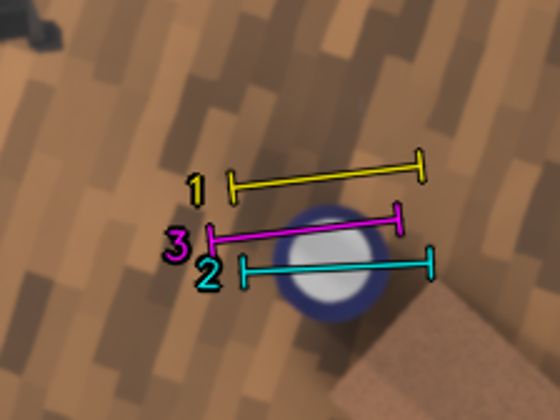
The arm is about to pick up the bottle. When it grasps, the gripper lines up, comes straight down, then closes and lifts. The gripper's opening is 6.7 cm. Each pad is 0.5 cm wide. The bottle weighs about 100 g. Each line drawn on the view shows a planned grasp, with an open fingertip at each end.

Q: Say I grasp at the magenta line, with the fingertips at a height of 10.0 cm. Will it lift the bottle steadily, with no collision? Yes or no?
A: No
